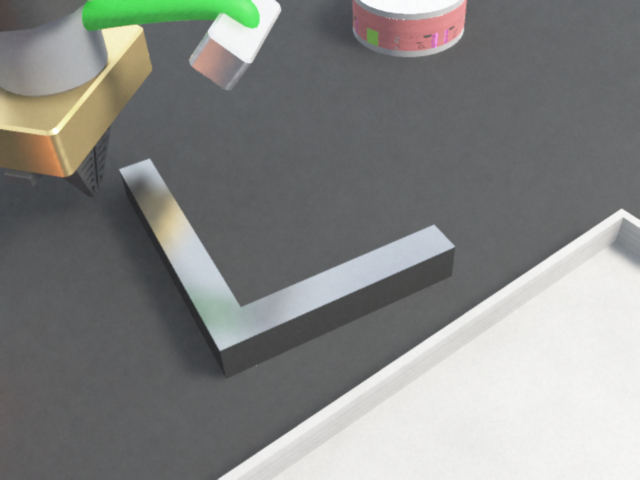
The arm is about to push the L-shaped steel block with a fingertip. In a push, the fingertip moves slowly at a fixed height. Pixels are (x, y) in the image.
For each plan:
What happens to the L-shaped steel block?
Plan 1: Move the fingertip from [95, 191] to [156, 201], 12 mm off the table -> It slides, and turns clockwise by about 10° (seen from above).
